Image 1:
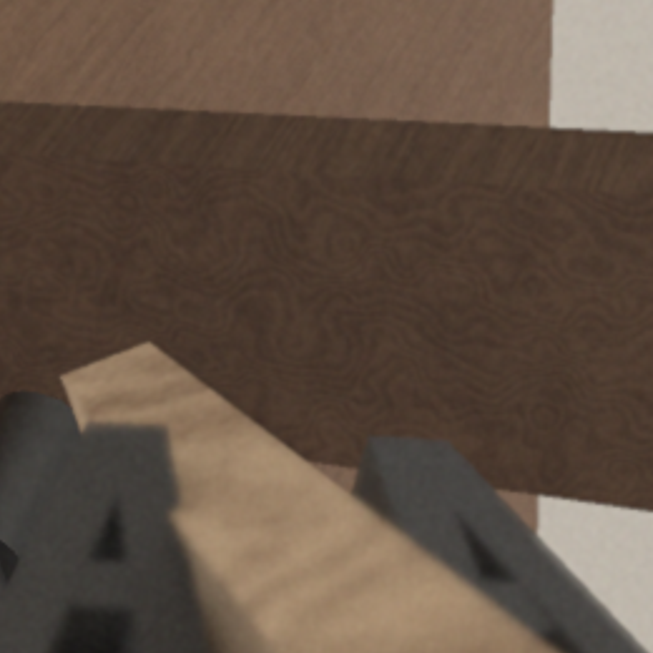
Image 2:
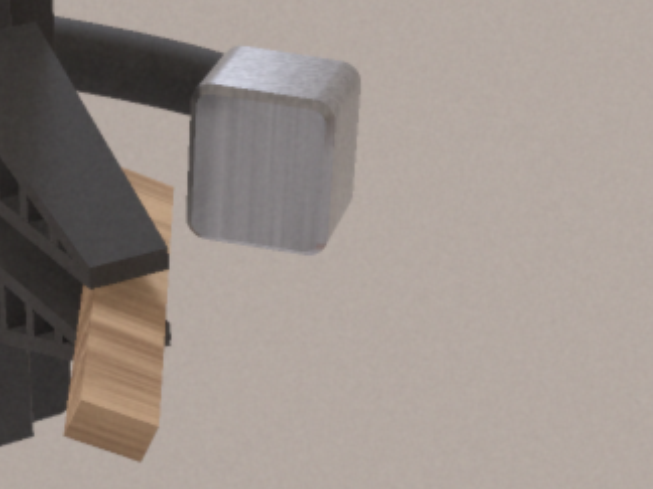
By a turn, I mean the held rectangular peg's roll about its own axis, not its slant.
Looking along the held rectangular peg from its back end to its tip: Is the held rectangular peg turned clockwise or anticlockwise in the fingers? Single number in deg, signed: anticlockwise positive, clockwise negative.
+24
